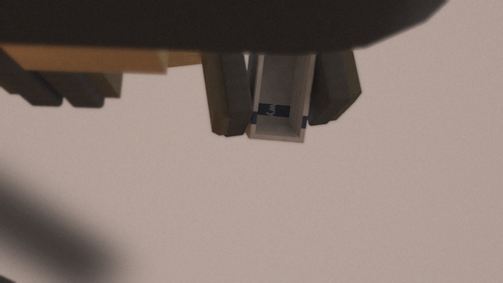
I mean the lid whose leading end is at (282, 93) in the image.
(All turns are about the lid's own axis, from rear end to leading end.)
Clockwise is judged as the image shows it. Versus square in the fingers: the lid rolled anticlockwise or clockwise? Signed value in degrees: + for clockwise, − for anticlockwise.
+12
